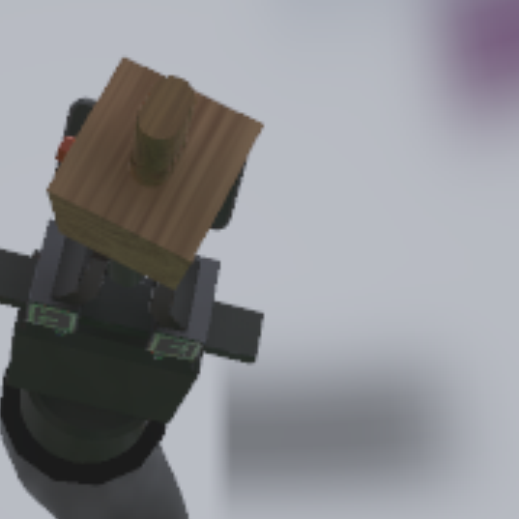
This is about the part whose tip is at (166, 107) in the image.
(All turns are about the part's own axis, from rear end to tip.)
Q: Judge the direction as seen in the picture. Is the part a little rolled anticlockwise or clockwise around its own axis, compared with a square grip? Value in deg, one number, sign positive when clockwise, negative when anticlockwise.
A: 15
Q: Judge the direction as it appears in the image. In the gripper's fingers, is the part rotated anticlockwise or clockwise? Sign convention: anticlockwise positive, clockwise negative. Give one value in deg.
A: -15
